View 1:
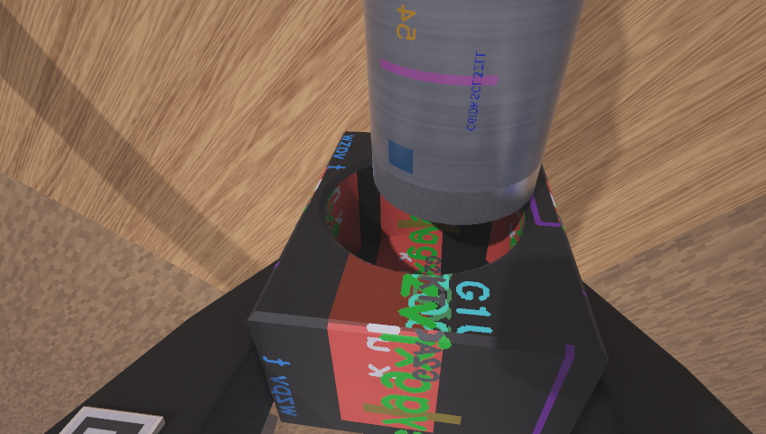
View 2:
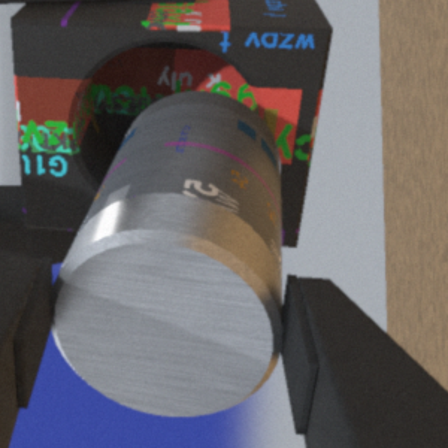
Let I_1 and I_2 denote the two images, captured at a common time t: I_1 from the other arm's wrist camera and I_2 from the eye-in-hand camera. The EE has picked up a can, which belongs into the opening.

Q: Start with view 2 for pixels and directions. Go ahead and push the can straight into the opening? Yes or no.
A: No. Tilt the can's tail end 5° to the right, pivoting on its leading end. Shift the can 12.0 mm to the left and 8.1 mm nearer to the camera. Then guide it straight in.
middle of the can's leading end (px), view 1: (451, 176)
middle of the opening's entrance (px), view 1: (423, 199)
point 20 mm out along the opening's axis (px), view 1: (426, 141)
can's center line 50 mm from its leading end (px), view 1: (468, 11)
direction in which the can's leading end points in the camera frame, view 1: [0.03, 0.75, 0.66]
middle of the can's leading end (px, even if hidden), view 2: (199, 163)
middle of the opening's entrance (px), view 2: (165, 135)
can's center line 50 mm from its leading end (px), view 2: (181, 242)
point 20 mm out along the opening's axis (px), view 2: (161, 161)
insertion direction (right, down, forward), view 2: [0.15, -0.47, 0.87]
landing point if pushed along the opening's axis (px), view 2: (199, 160)
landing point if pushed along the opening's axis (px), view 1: (451, 181)
